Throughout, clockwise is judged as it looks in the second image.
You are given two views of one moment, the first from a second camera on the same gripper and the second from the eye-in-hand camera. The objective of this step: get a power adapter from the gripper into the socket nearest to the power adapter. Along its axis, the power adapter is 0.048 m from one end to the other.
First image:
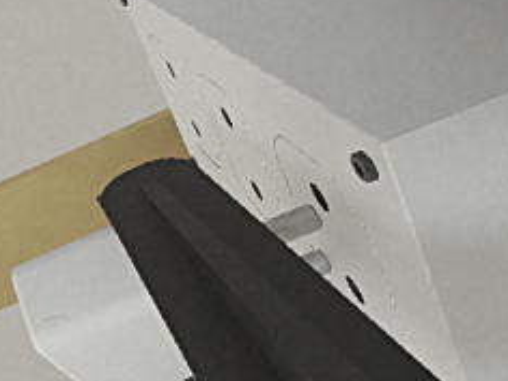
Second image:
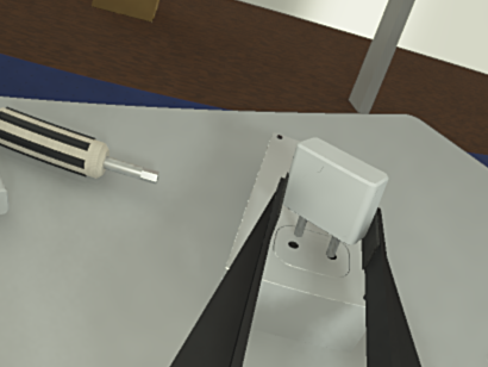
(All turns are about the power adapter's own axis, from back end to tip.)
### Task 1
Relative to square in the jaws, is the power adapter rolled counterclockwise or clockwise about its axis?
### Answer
Clockwise
